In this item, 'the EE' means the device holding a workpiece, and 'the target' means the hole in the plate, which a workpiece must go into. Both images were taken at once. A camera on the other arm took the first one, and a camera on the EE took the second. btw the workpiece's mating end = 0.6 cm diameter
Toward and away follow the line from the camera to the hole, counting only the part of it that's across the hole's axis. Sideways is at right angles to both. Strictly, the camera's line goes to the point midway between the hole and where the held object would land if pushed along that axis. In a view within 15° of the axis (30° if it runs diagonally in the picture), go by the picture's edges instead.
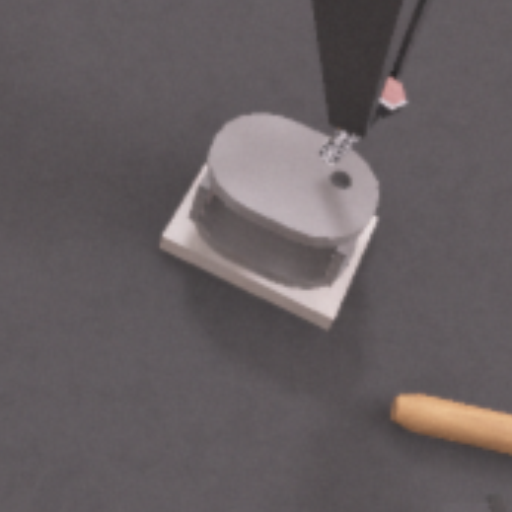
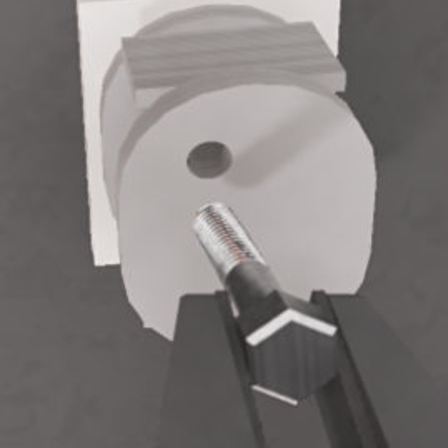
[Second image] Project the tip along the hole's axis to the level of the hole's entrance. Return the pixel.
(205, 194)

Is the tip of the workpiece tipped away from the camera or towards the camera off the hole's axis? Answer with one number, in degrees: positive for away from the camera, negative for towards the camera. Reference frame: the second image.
+12.6

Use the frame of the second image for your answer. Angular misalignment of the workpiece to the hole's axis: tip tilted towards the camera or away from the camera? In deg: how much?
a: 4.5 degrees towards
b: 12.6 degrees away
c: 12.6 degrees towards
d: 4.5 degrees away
b

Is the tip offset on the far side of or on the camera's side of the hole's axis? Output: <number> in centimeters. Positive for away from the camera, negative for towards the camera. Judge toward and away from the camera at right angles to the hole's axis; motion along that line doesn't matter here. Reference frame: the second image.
+0.54

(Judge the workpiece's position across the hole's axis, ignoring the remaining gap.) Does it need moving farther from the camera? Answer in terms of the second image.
No.

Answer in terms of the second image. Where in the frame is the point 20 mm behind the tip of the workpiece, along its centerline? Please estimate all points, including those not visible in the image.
(258, 298)

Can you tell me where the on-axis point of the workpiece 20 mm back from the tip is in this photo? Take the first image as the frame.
(365, 116)

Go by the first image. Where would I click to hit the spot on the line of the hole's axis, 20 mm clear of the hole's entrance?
(363, 131)

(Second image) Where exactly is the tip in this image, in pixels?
(214, 221)

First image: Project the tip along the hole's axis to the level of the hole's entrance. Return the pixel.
(322, 169)

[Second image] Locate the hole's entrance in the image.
(209, 160)

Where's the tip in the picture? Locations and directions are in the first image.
(328, 155)

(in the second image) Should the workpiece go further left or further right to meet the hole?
right

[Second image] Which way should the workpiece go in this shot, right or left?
It should go right.

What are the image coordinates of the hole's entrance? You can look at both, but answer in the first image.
(341, 179)

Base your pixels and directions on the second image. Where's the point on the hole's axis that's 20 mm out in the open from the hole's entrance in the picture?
(245, 259)

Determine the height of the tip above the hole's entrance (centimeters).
0.58

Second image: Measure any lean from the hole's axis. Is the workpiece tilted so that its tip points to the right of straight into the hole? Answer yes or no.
no

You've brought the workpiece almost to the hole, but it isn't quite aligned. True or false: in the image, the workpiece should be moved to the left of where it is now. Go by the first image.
False
